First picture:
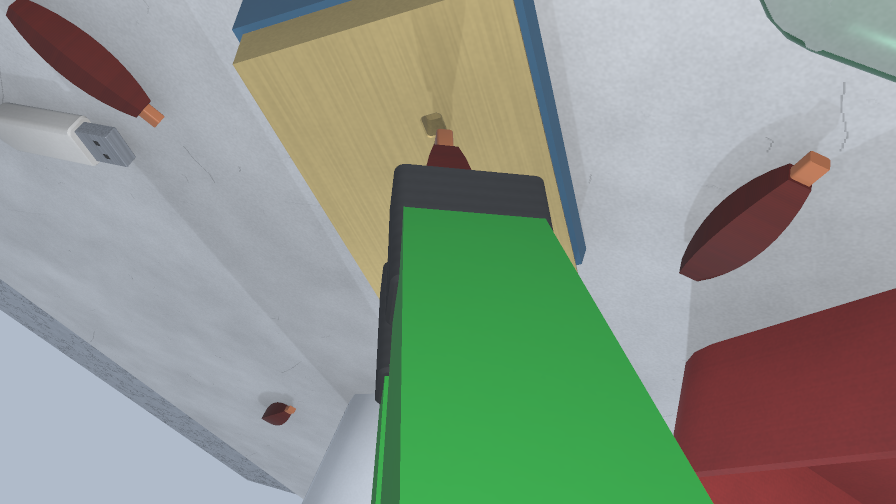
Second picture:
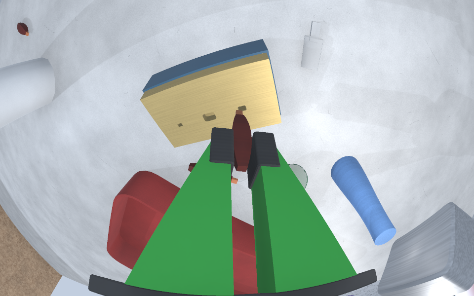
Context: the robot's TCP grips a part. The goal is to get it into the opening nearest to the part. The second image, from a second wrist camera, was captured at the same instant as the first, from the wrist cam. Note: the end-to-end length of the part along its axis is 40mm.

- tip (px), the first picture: (443, 137)
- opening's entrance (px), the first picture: (433, 125)
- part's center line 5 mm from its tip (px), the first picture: (444, 156)
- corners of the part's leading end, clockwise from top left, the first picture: (436, 127), (453, 129), (449, 147), (433, 145)
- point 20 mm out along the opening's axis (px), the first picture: (435, 206)
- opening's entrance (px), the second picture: (242, 108)
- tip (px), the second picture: (238, 112)
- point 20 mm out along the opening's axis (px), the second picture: (243, 132)
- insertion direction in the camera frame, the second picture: [-0.03, -0.74, 0.67]
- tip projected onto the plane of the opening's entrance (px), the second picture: (238, 110)
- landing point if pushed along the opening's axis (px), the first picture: (443, 133)
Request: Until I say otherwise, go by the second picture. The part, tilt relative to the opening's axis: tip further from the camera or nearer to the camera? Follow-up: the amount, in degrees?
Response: 0 degrees
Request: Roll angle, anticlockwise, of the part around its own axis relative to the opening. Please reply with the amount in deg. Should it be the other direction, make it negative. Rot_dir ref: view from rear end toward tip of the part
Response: -25
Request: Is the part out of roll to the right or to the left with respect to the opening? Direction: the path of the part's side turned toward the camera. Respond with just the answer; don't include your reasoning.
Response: right
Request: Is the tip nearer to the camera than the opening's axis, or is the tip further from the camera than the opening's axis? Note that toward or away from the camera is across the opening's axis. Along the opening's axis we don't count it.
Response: further
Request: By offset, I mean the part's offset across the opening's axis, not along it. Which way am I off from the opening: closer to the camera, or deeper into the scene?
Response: Deeper into the scene.
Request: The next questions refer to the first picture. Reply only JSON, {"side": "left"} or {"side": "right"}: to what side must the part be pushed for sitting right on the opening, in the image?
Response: {"side": "left"}
